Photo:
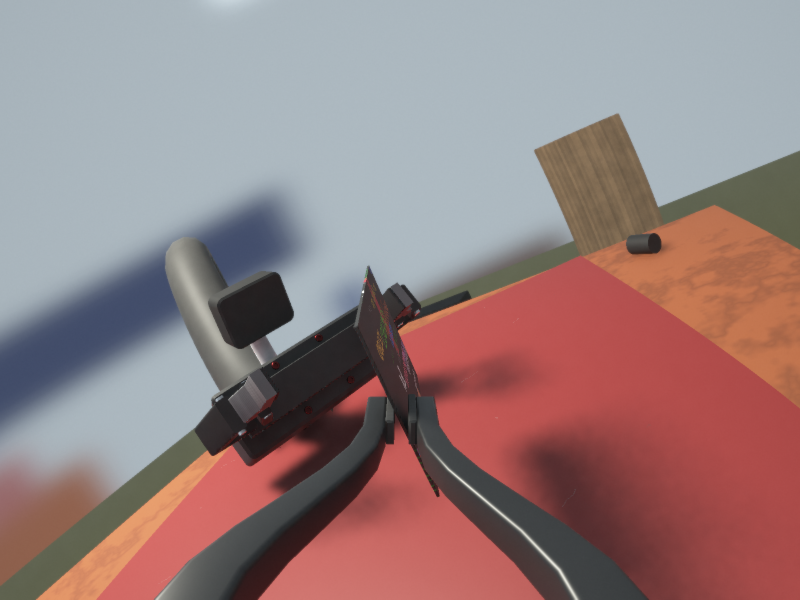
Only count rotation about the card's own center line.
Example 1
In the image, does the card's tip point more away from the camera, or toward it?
Away
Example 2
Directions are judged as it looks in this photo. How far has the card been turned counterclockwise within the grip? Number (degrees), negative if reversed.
22
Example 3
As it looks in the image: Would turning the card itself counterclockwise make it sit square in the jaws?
No
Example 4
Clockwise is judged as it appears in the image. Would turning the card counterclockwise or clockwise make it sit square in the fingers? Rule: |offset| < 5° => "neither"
Clockwise
